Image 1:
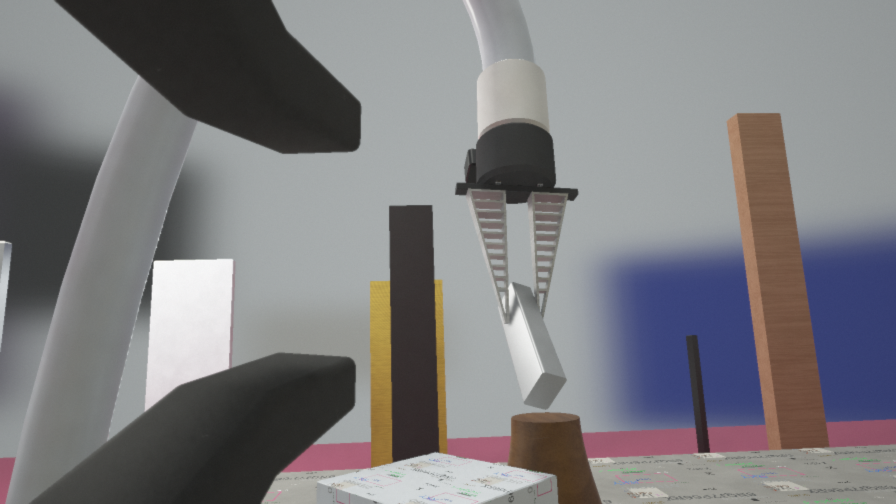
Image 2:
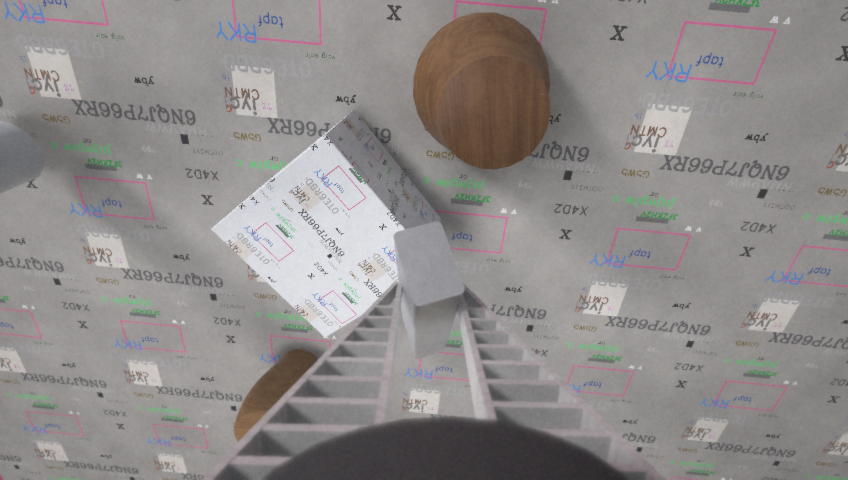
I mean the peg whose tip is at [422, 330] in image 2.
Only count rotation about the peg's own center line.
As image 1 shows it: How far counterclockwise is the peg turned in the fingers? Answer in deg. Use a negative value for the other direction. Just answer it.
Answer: -18
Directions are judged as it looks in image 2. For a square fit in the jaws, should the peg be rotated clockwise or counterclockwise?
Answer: clockwise
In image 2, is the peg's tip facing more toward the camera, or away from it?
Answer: away
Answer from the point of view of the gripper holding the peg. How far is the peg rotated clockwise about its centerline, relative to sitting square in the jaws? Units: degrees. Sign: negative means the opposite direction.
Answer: -18
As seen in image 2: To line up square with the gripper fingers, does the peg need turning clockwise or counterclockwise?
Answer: clockwise
